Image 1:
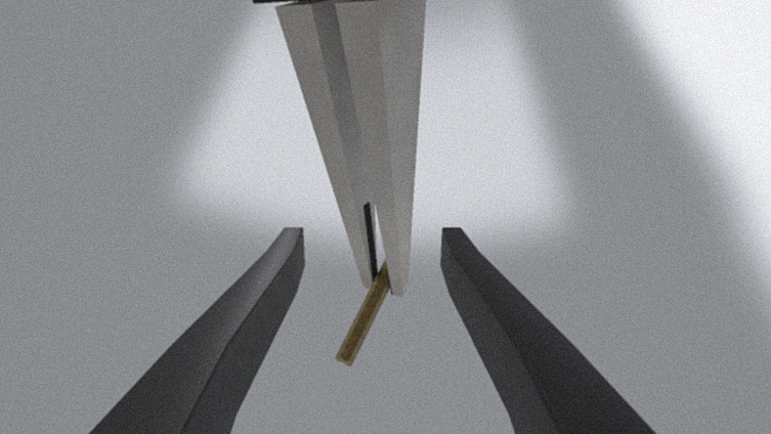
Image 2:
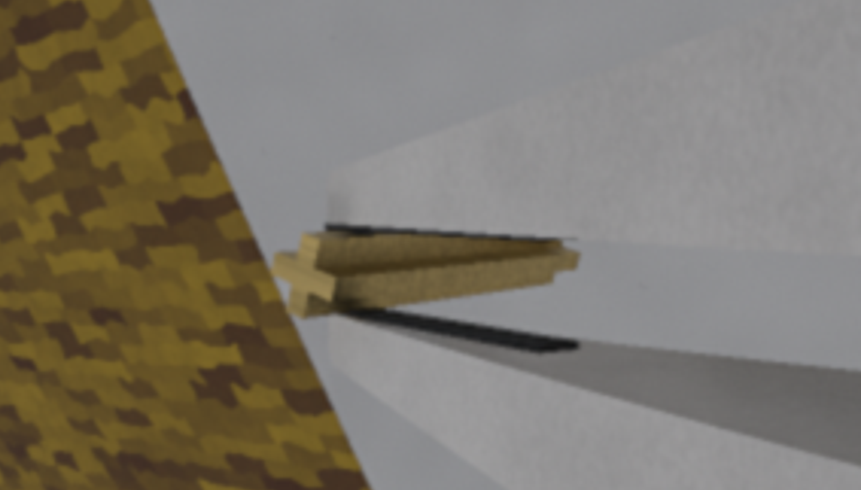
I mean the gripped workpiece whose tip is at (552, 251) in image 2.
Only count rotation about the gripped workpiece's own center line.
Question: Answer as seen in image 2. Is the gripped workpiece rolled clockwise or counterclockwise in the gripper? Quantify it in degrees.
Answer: 17° clockwise

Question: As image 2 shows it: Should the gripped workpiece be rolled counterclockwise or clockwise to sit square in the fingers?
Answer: Counterclockwise

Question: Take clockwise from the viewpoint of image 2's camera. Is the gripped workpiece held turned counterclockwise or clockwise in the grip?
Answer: Clockwise
